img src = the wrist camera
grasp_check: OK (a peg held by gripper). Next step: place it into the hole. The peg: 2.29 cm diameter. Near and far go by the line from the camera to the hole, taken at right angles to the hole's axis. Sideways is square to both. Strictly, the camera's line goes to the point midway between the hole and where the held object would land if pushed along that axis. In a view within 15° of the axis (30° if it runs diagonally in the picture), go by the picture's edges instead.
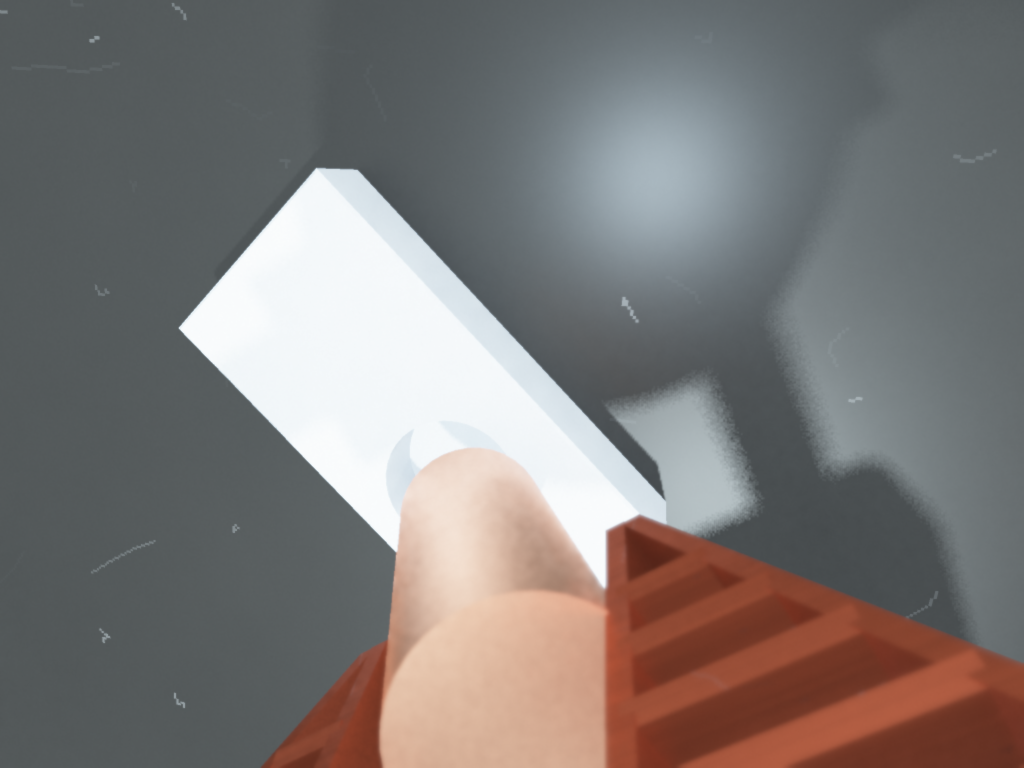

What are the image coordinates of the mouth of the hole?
[450, 485]
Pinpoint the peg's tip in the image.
[472, 518]
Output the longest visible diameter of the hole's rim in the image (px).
136
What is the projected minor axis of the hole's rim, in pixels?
121
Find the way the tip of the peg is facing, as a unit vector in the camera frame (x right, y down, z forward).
[-0.13, -0.10, 0.99]
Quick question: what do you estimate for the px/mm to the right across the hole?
5.7
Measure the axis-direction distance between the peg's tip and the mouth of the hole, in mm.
12
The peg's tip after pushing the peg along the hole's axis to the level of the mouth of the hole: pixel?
[489, 488]
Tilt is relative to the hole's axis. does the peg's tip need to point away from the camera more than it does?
no
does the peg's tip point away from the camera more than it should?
yes
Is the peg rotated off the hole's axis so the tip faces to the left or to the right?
Left
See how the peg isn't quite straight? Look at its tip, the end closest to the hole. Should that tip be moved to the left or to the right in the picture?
Right
